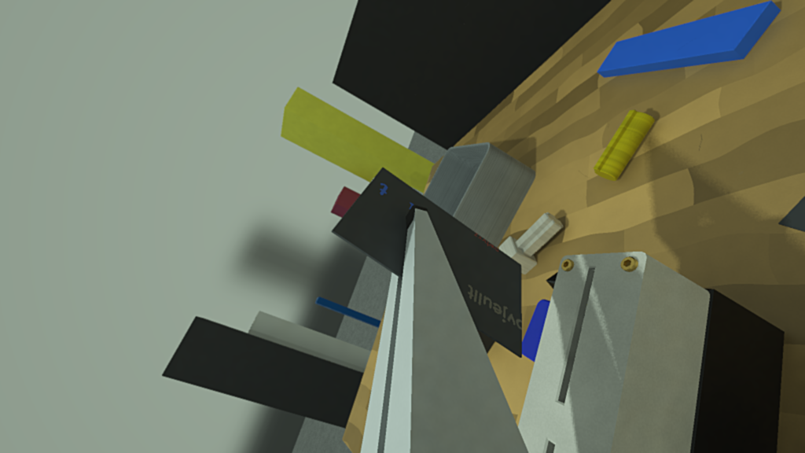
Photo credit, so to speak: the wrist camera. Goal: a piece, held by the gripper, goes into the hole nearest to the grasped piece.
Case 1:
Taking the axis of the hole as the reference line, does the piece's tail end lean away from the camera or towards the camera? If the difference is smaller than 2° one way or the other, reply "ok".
away
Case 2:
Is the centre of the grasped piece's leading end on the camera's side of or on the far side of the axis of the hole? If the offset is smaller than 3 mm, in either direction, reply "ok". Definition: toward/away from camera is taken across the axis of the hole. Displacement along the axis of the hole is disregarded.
far side
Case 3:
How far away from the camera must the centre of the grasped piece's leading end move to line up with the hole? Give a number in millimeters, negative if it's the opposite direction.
-16.0
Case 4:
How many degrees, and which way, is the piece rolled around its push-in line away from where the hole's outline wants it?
35.0° counterclockwise.
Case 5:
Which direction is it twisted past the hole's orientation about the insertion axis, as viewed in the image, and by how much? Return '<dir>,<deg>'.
counterclockwise,35.0
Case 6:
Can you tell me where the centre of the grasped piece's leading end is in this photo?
[521, 305]
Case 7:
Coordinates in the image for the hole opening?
[576, 330]
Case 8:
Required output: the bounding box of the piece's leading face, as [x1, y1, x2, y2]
[520, 266, 522, 355]
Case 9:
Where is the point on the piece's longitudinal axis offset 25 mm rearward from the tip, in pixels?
[476, 274]
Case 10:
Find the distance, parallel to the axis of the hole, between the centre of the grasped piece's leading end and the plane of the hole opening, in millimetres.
16.5 mm
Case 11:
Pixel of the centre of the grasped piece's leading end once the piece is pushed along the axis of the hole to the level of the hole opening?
[549, 317]
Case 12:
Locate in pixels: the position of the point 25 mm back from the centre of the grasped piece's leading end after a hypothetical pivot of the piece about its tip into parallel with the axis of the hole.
[476, 283]
